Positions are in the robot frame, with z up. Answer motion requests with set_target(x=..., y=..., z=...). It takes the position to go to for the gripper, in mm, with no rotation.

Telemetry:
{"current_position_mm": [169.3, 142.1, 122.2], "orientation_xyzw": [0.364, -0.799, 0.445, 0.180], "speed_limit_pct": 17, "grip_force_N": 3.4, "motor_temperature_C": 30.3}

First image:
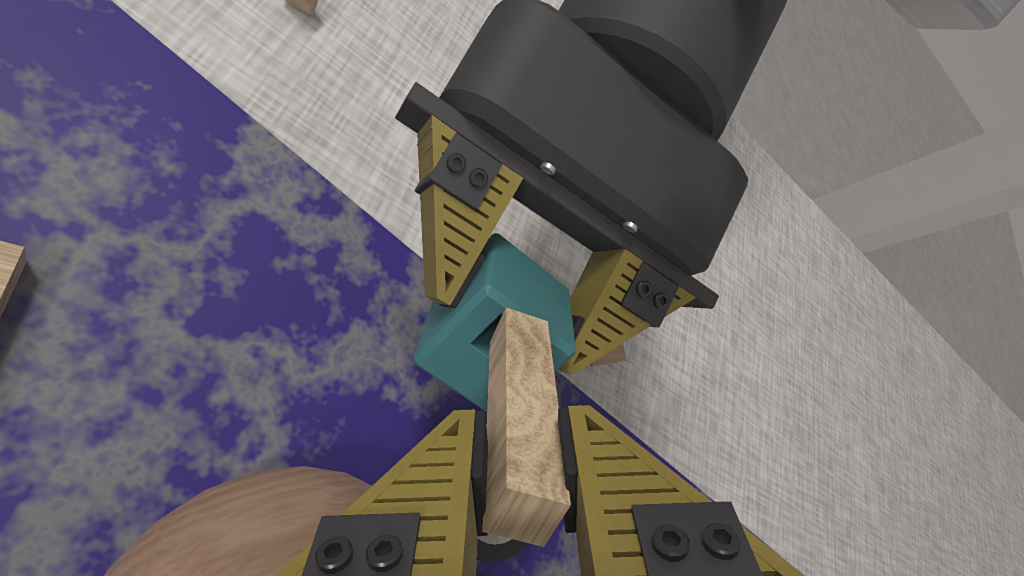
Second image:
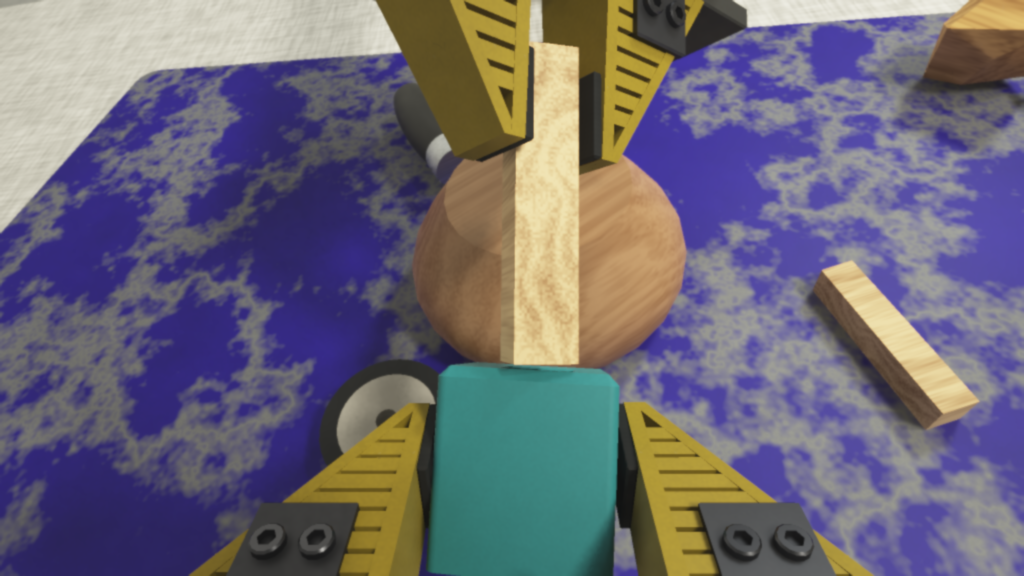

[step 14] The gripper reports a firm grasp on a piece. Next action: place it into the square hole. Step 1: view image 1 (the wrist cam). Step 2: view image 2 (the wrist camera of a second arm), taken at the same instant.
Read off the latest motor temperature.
30.3 C
